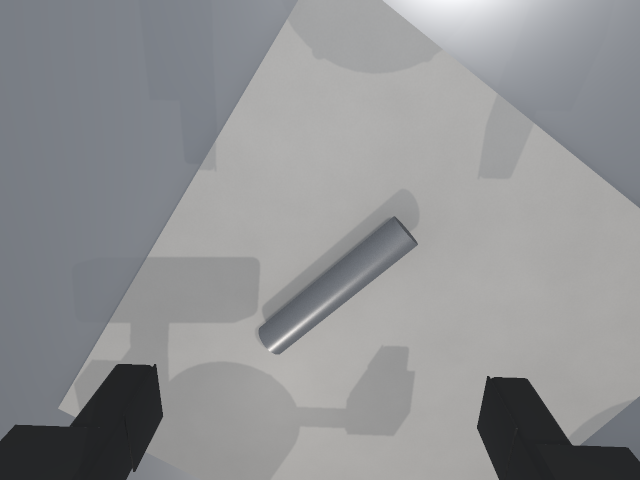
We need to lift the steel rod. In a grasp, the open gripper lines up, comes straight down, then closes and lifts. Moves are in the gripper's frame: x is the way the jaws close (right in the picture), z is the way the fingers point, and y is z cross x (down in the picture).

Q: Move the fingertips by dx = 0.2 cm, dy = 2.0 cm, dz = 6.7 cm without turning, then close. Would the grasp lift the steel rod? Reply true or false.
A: true

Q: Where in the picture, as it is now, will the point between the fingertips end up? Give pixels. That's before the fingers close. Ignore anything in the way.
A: [327, 332]

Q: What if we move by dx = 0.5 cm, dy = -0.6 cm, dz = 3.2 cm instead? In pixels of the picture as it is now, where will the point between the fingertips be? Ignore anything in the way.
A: [335, 325]
